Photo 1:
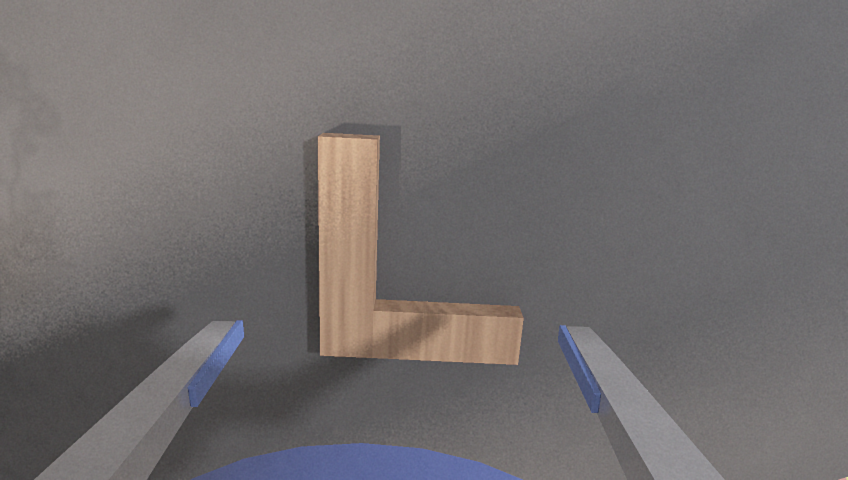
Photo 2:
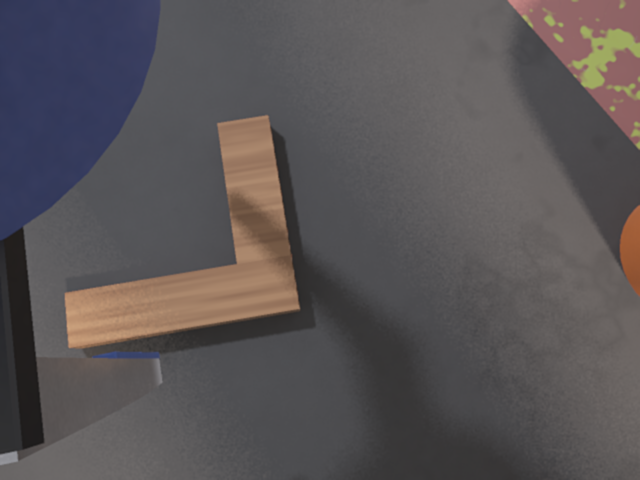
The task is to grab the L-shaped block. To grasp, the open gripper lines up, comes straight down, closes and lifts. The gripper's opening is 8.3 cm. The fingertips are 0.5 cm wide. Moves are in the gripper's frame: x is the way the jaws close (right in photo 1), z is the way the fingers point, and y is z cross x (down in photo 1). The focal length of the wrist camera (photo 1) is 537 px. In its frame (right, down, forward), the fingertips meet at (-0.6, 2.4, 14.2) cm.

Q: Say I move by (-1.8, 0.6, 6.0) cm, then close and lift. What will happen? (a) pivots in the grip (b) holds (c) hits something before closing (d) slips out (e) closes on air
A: b
